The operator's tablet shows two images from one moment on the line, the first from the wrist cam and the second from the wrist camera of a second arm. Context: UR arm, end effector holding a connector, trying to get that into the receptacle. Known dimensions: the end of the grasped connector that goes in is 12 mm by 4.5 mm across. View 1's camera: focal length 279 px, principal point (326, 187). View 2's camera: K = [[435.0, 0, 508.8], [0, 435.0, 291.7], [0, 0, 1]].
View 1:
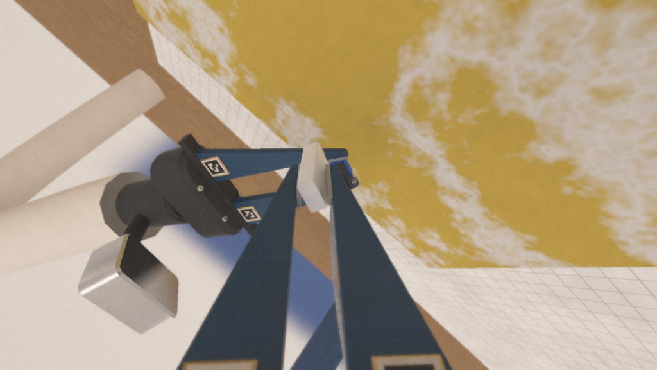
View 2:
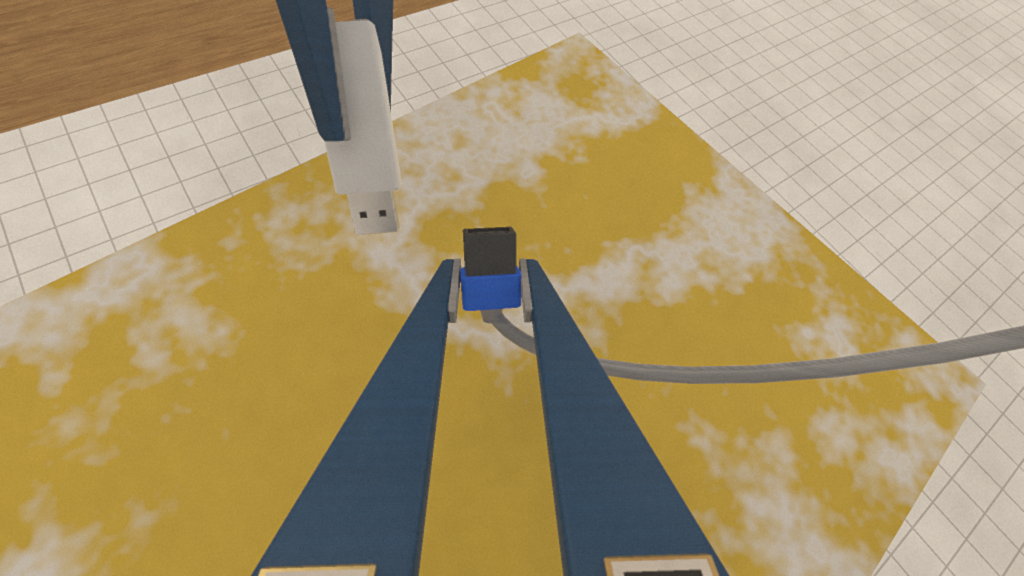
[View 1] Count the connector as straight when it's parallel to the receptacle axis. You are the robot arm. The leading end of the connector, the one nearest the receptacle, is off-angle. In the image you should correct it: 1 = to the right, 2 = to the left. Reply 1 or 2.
2
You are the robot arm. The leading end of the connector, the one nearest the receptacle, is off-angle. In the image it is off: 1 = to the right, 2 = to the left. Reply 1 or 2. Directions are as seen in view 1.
1
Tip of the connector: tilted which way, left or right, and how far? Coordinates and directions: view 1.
3.1° to the right
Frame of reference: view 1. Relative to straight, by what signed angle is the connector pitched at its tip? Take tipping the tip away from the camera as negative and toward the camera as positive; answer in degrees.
-2.0°
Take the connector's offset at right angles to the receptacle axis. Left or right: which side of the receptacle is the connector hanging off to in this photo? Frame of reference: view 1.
left
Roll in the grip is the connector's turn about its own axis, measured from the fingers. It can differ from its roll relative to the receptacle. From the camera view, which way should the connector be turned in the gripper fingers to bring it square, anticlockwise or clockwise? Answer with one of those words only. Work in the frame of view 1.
clockwise
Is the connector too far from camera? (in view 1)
No
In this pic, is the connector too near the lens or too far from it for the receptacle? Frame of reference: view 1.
Too near
